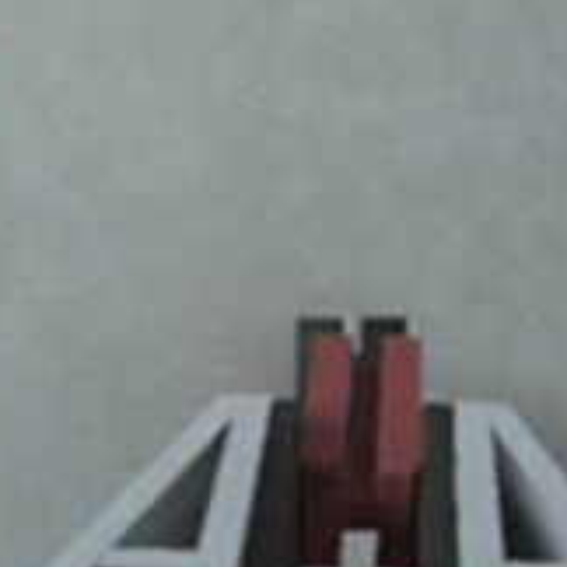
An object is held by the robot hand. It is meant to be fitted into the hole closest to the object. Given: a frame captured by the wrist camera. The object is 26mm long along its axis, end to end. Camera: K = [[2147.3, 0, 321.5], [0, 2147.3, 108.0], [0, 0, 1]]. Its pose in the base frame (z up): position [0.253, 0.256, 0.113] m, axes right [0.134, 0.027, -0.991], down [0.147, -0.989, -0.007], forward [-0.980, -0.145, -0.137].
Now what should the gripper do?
Swing the object's rear end 10.2° to the right and 16.5° toward the top of the picture, pivoting on its leading end. Then guide it straight in.
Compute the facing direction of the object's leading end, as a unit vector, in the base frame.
[-0.98, 0.11, -0.18]
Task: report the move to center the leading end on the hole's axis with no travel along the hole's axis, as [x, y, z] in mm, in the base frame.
[0.0, 0.0, 0.2]
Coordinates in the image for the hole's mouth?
(354, 375)
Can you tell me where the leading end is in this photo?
(367, 382)
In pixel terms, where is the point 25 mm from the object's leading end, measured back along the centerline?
(358, 516)
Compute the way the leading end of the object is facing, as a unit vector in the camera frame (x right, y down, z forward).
[0.05, -0.25, 0.97]
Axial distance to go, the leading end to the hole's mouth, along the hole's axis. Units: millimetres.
Hard to tell from nearly end-on: about 0 to 8 mm. A look from the side would help.
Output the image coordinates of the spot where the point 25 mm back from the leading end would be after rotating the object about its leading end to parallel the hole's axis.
(425, 415)
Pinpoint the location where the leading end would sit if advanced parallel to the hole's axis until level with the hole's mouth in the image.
(357, 376)
